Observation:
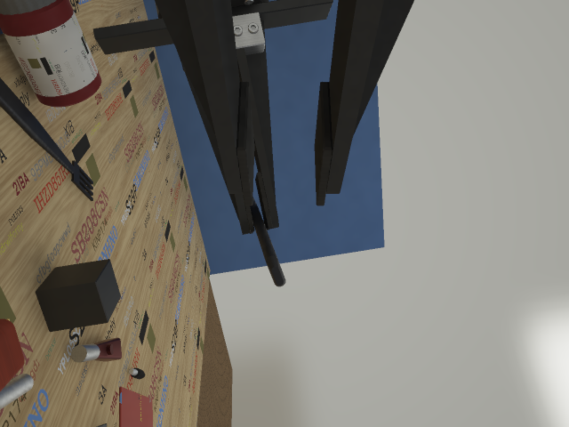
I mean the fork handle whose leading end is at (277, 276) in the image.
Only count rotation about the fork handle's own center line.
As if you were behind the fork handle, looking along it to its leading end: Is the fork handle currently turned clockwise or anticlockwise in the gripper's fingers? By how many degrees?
Clockwise, 10.3°
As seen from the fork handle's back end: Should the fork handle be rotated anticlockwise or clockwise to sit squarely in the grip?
Anticlockwise
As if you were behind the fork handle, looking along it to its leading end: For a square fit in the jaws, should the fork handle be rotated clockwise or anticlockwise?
Anticlockwise
